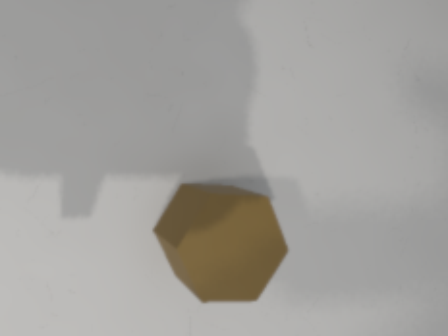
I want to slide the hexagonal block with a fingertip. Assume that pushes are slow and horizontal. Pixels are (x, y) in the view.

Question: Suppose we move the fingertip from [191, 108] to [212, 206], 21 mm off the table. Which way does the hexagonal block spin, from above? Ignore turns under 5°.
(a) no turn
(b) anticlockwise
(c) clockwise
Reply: a
